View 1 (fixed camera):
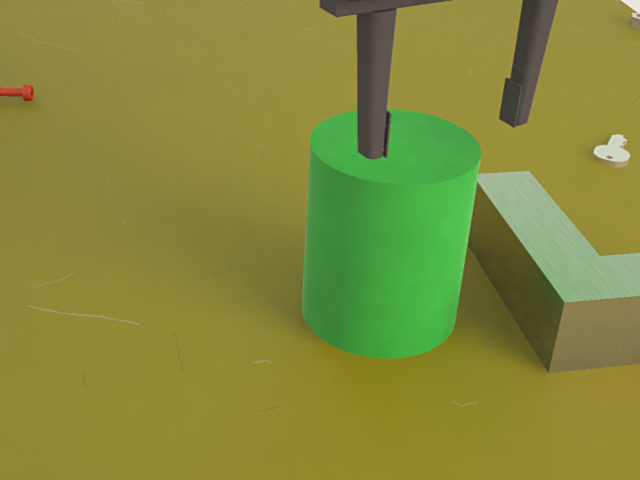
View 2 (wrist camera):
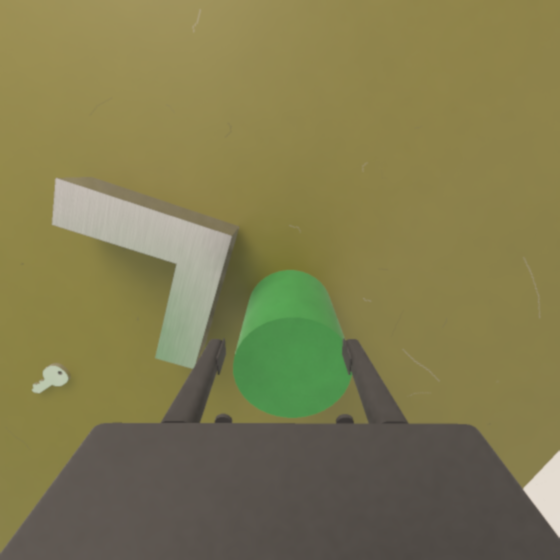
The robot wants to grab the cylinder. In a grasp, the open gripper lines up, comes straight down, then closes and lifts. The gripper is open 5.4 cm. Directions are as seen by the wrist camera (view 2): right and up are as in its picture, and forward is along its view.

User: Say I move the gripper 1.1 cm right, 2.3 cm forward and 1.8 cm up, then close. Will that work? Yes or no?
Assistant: No

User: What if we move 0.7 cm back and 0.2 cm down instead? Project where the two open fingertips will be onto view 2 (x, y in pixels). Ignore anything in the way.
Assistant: (222, 354) and (345, 354)

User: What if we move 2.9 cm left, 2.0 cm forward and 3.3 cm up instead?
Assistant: (177, 275) and (279, 274)

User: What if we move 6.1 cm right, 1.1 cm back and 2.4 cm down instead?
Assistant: (363, 409) and (491, 409)

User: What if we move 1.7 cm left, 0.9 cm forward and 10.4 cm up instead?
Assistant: (194, 132) and (303, 131)
